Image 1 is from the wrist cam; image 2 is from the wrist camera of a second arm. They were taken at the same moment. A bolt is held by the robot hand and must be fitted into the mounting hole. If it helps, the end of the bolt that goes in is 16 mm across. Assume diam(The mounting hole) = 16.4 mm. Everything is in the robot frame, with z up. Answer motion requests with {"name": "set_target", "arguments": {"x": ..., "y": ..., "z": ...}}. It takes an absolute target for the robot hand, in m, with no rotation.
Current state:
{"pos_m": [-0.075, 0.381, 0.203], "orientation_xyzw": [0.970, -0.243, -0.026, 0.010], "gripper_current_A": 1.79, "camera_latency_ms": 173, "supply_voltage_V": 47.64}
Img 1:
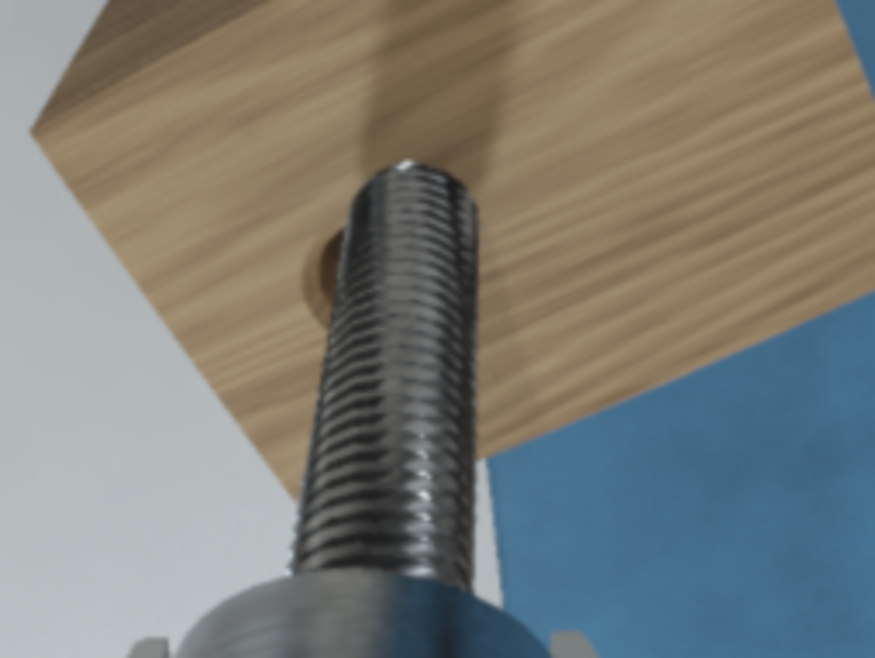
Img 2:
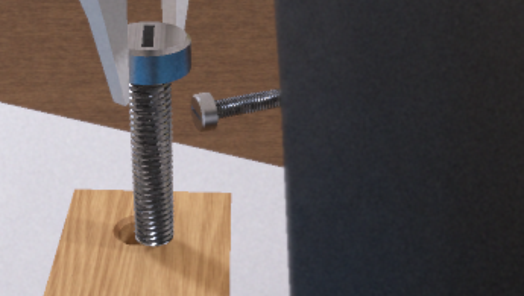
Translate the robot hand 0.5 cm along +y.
{"name": "set_target", "arguments": {"x": -0.075, "y": 0.386, "z": 0.203}}

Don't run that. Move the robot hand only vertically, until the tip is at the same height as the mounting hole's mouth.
{"name": "set_target", "arguments": {"x": -0.075, "y": 0.381, "z": 0.200}}
